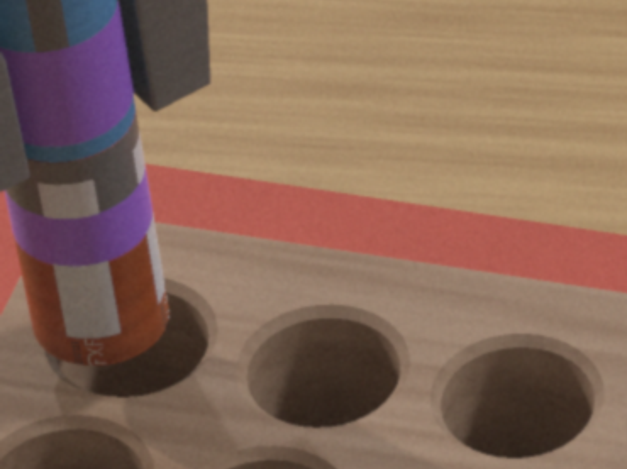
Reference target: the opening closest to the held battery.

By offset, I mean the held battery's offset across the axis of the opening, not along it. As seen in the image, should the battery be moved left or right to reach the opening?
Right

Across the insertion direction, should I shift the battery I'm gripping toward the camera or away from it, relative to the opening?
I should shift it away from the camera.

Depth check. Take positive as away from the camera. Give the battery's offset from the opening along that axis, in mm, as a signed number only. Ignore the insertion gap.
-3.6
